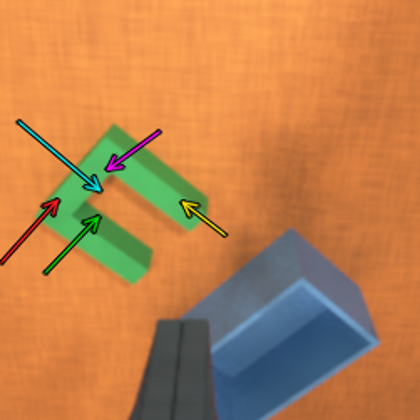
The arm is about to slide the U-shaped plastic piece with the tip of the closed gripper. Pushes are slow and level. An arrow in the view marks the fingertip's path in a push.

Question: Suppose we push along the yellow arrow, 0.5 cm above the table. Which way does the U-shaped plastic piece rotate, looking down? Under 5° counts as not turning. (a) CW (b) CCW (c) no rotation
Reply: b
